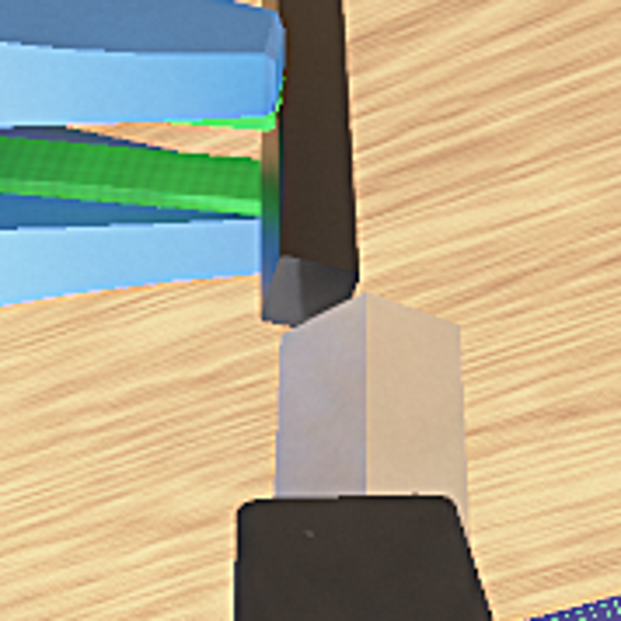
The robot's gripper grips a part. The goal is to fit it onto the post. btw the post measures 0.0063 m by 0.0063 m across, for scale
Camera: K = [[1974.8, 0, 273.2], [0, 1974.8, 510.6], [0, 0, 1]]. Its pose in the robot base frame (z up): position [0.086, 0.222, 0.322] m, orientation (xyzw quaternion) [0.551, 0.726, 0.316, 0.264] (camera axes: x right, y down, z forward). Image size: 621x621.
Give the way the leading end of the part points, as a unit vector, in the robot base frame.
[0.00, -0.01, -1.00]

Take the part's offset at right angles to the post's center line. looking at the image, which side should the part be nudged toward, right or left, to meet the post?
left

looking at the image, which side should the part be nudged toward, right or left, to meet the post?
left

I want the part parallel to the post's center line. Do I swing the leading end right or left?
Left

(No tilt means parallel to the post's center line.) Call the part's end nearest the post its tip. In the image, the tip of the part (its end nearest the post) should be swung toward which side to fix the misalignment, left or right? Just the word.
left

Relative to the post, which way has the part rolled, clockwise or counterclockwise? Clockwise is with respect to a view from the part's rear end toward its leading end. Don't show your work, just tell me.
Clockwise

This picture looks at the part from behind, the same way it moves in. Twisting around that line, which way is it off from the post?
Clockwise.

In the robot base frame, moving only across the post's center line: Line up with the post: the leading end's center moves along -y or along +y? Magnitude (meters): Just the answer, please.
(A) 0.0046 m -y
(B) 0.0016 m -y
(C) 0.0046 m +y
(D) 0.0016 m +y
A

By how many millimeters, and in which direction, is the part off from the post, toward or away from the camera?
1.1 mm away from the camera

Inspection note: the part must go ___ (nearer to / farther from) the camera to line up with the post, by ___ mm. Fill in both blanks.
Nearer to, 1.1 mm

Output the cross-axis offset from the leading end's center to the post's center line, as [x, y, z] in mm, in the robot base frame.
[0.3, -4.6, 0.1]

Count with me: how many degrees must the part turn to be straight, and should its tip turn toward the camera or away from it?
6 degrees, away from the camera.

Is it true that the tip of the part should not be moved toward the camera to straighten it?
Yes
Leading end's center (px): [373, 364]
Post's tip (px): [309, 296]
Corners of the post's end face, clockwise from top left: [280, 254], [361, 272], [338, 337], [258, 320]
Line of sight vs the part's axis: 44°
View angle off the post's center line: 37°
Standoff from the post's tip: 0.0071 m
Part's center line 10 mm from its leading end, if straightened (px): [378, 453]
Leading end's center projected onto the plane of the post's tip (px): [369, 306]
